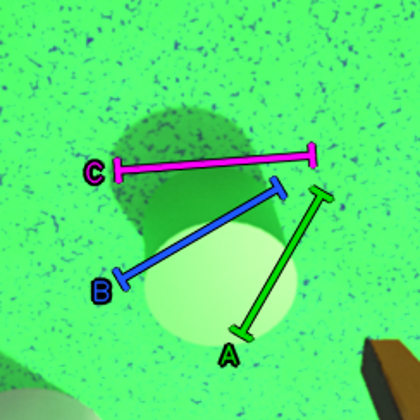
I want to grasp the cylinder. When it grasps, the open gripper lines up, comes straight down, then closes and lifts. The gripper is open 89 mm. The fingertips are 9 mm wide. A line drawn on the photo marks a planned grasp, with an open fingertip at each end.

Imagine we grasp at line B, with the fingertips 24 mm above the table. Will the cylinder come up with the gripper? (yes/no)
yes
